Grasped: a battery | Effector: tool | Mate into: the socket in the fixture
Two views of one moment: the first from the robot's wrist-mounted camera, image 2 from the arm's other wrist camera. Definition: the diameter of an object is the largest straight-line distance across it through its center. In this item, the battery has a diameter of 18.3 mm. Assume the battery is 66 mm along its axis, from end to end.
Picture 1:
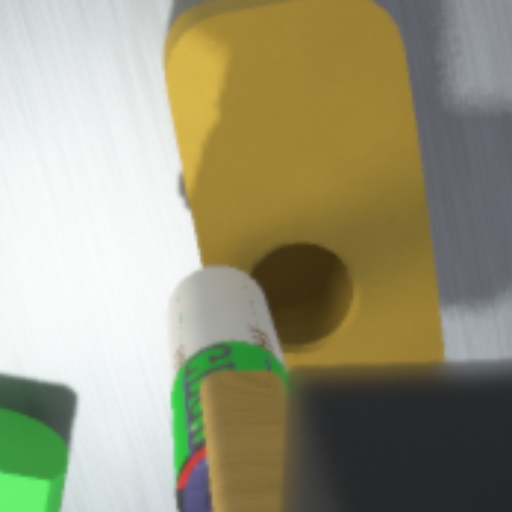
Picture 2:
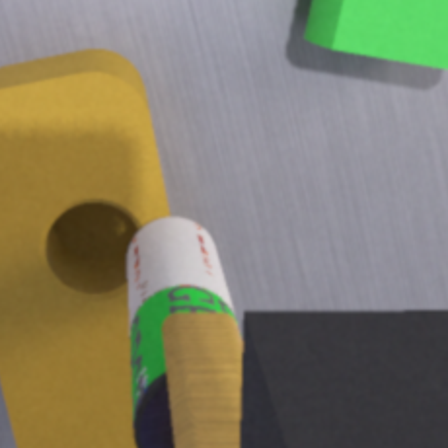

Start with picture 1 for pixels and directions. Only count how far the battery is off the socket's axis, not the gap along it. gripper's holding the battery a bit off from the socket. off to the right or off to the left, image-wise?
to the left
